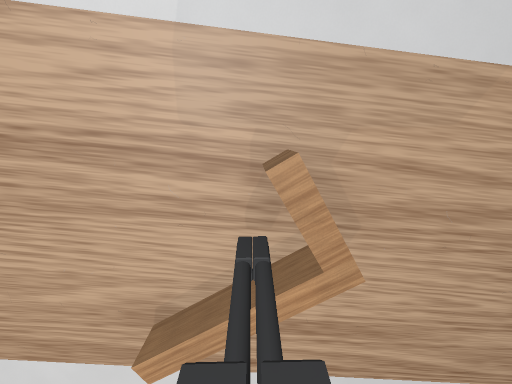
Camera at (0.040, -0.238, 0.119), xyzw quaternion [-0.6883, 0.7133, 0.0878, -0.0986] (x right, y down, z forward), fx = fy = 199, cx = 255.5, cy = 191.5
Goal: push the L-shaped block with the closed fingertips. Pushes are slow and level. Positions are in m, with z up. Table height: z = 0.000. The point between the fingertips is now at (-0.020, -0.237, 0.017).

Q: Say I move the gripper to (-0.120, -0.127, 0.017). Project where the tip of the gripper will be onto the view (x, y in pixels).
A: (101, 379)

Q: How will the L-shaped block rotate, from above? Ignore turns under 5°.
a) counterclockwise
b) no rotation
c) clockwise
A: b
